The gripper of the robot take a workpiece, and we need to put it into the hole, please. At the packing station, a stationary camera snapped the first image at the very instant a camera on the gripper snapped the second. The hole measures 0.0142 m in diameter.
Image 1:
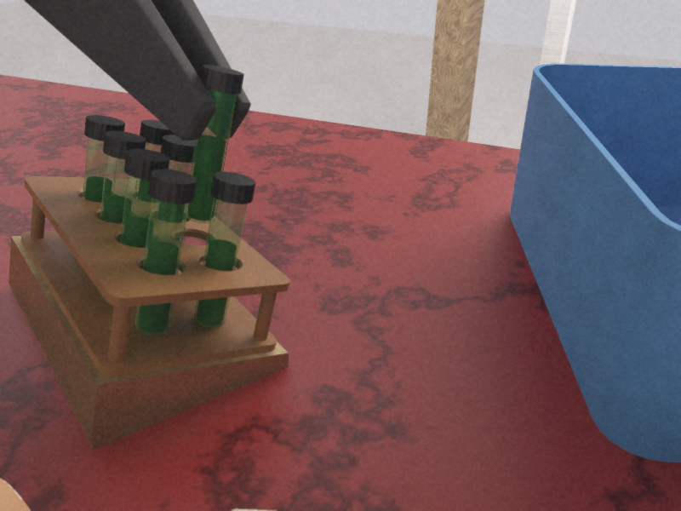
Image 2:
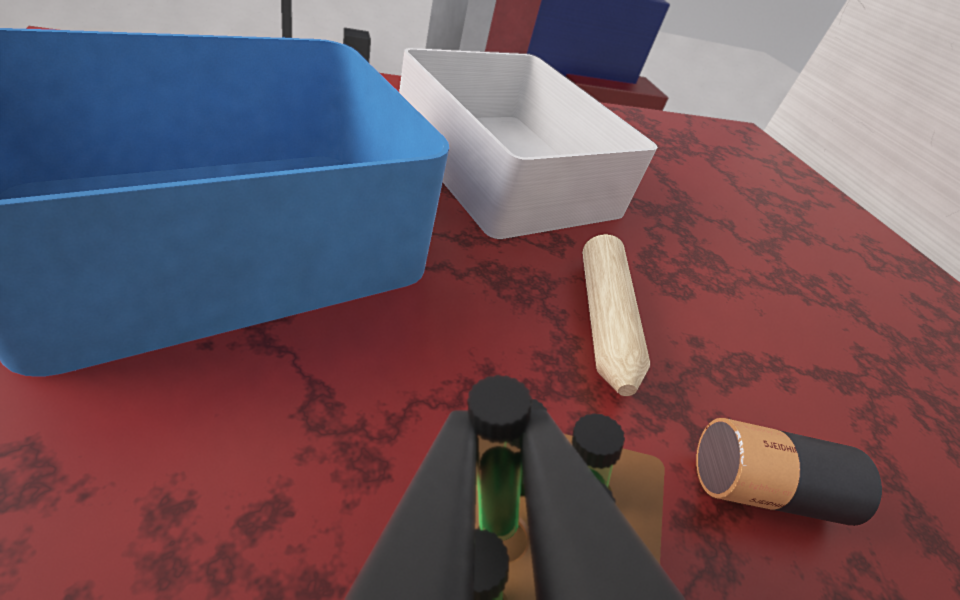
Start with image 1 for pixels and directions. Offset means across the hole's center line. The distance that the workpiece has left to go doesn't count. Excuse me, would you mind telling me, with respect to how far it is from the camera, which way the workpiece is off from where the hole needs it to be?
Too far from the camera

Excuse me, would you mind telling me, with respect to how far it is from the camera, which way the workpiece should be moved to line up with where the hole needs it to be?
Nearer the camera

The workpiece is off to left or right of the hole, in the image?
Right
